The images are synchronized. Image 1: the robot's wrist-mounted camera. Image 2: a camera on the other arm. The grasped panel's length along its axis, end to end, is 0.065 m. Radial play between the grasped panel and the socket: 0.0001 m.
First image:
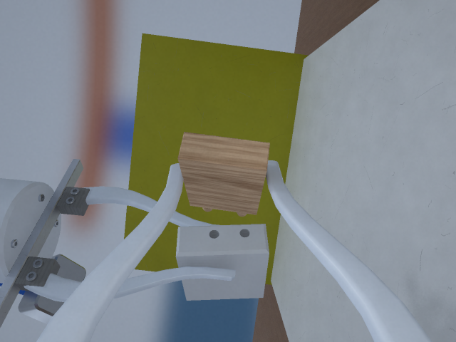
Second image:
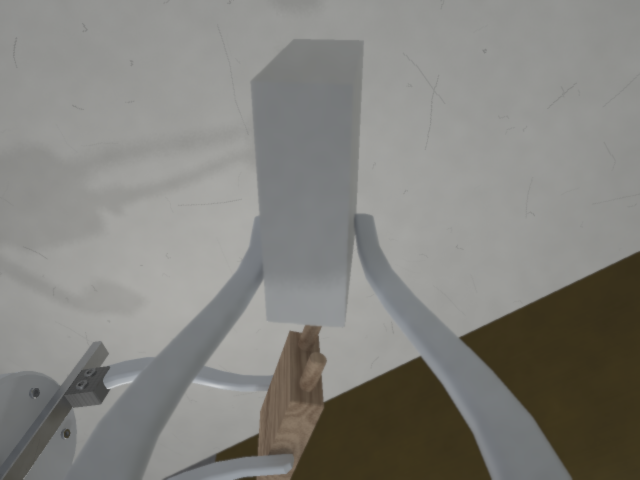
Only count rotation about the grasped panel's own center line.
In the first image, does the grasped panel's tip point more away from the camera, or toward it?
away
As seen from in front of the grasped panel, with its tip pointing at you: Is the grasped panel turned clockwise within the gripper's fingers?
no
